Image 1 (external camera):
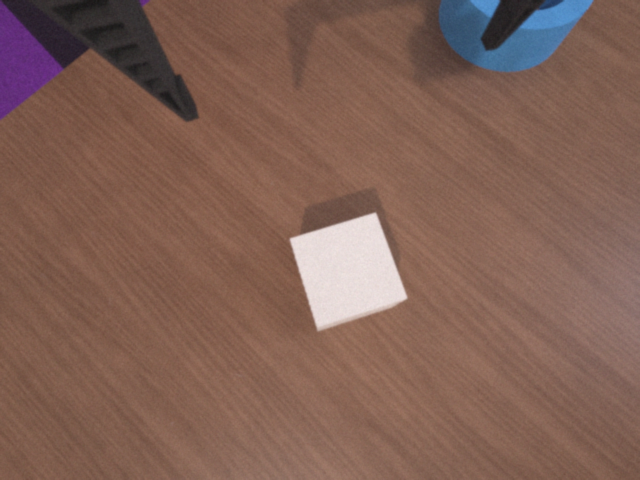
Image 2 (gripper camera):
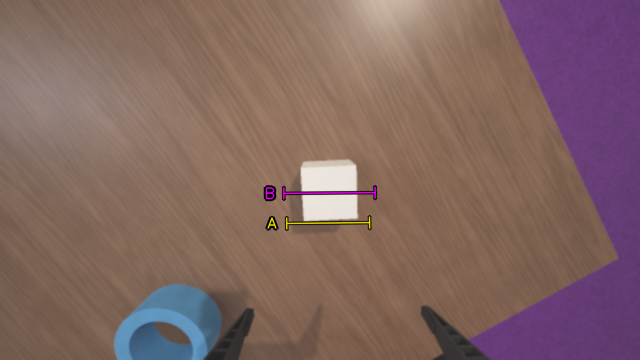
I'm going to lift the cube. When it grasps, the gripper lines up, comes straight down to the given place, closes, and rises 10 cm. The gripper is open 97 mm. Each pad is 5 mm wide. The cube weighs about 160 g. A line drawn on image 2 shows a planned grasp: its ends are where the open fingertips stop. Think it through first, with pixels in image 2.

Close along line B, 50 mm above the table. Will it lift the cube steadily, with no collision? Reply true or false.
Open fingertips: [283, 193] and [375, 192]
Way in: clear.
The fingers overlap it by 6 mm from their tips.
Width at the pads: 56 mm
Once gripped, the pads press on it head-on.
Weight: about 160 g
Center of mass: [328, 187], 1 mm horizontally from the middle of where it's gripped
The pads can hold that.
Answer: true
